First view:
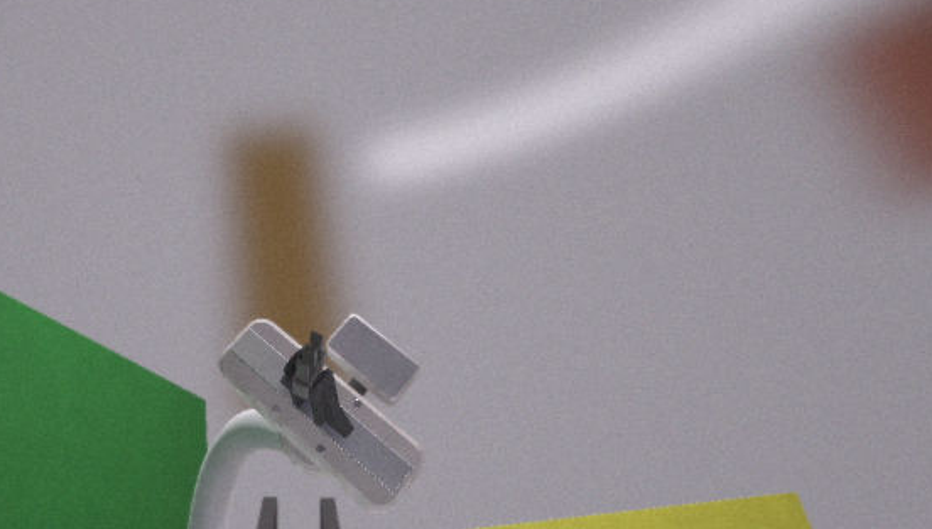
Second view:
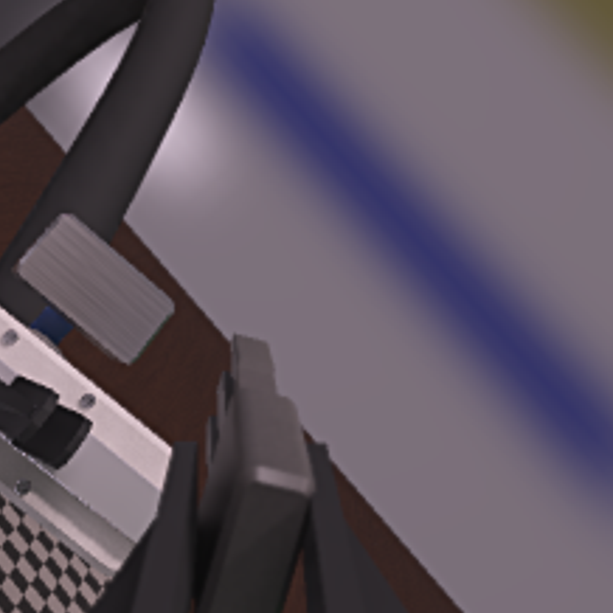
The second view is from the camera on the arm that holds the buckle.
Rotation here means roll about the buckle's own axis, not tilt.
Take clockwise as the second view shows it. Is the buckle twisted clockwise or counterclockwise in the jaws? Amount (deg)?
clockwise, 16°
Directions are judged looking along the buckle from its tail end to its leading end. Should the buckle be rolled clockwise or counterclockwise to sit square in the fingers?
counterclockwise
